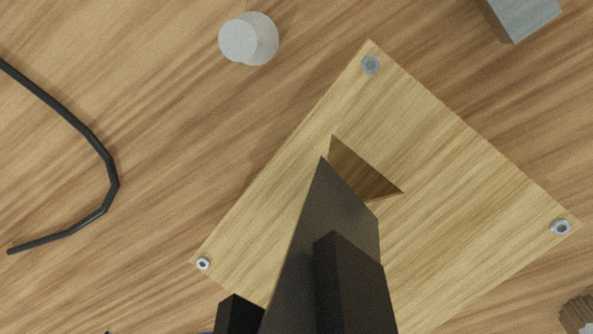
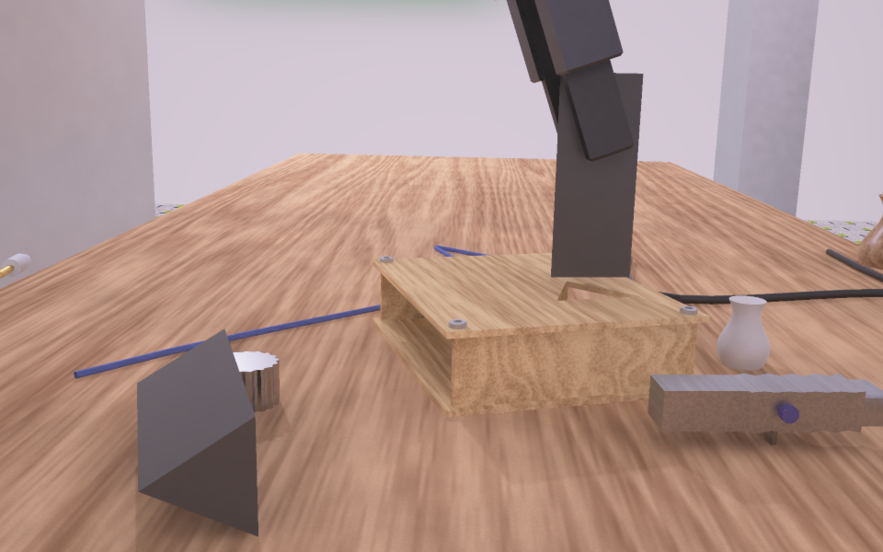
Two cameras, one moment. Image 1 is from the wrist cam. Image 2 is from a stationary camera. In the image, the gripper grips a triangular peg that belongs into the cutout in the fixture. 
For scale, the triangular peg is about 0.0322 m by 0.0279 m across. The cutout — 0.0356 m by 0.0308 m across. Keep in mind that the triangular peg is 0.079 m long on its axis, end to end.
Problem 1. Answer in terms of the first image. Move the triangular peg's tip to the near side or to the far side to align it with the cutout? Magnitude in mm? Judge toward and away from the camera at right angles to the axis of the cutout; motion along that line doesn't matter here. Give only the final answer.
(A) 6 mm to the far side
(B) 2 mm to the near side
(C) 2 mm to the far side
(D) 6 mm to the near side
D

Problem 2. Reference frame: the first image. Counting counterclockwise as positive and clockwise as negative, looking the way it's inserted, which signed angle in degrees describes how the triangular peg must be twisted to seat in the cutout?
10°

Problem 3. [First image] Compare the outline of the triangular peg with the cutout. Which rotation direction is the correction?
Counterclockwise
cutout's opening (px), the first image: (350, 182)
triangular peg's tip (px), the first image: (330, 201)
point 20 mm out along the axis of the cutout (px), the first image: (348, 206)
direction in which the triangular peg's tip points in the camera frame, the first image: [0.18, -0.36, 0.92]
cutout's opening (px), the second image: (587, 292)
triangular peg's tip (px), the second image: (584, 272)
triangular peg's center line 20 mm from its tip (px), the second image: (586, 223)
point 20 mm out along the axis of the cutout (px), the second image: (590, 243)
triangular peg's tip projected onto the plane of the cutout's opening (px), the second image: (583, 287)
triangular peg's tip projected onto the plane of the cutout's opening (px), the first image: (332, 194)
